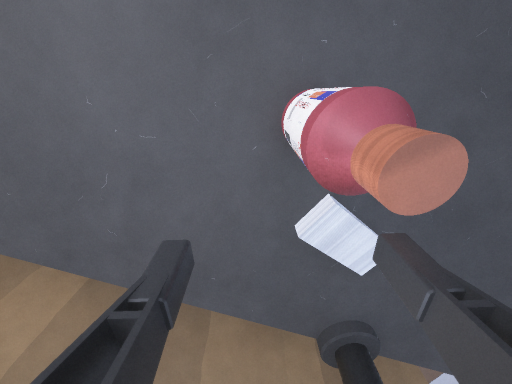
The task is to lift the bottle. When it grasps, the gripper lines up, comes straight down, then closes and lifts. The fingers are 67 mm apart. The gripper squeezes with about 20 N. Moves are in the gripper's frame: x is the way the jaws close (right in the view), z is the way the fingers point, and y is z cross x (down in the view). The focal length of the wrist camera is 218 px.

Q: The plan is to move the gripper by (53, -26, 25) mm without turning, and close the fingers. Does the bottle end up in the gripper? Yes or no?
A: Yes

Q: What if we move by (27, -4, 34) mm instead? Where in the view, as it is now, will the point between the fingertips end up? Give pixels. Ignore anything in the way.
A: (329, 196)

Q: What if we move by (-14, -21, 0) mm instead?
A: (242, 200)
